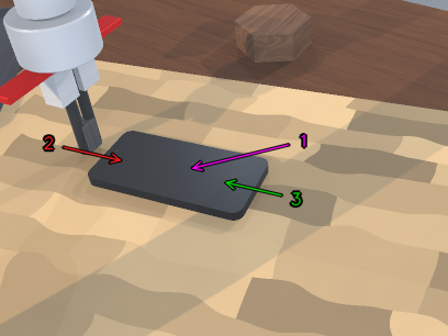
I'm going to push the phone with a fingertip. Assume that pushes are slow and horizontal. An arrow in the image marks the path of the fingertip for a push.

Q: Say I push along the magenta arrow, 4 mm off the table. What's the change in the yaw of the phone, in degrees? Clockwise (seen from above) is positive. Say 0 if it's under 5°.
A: 20
